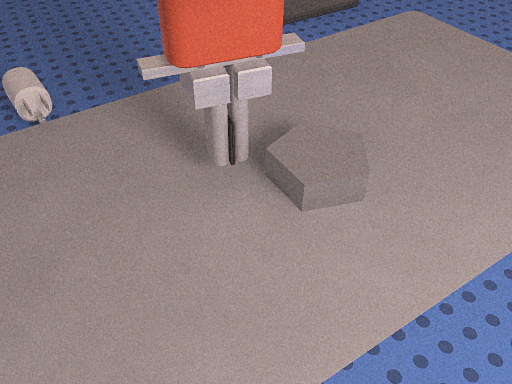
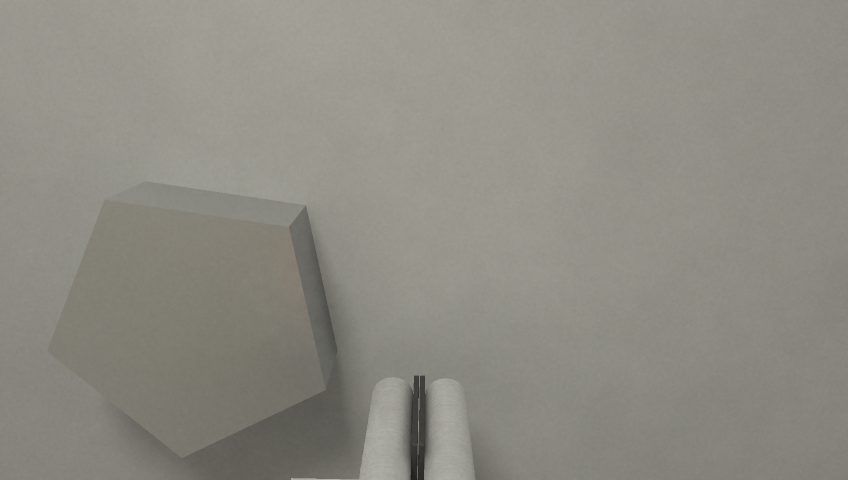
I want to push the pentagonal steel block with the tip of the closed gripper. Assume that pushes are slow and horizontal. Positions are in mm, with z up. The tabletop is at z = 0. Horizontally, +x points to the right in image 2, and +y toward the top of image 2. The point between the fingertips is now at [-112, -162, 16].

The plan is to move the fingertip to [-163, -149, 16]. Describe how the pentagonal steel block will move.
It slides, and turns clockwise by about 20° (seen from above).
